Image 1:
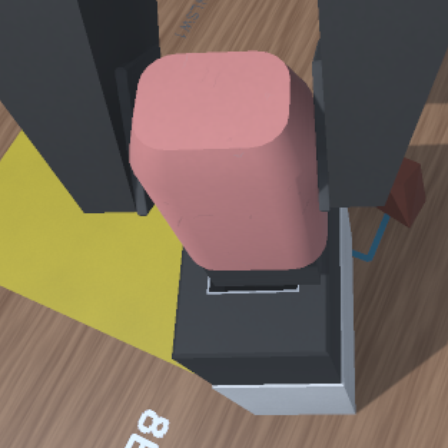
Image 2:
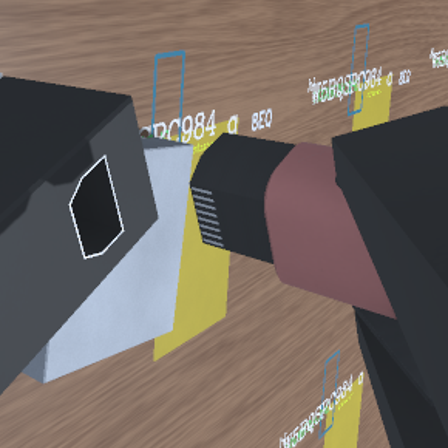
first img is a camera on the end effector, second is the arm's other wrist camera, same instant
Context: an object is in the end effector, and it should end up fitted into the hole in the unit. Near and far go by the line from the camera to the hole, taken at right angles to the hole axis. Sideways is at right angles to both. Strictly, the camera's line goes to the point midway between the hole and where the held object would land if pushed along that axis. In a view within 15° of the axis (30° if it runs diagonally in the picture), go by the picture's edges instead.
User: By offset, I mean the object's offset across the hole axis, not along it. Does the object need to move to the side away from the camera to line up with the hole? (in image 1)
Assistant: Yes

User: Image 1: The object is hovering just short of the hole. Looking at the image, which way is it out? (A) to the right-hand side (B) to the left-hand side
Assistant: A

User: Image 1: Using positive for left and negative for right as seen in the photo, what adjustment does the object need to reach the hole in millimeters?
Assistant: +3.3 mm

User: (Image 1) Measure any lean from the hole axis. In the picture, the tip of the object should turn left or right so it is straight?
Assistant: right

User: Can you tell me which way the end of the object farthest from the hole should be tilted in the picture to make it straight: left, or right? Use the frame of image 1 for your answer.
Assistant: Left

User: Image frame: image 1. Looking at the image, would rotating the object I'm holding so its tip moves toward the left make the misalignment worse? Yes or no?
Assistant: Yes
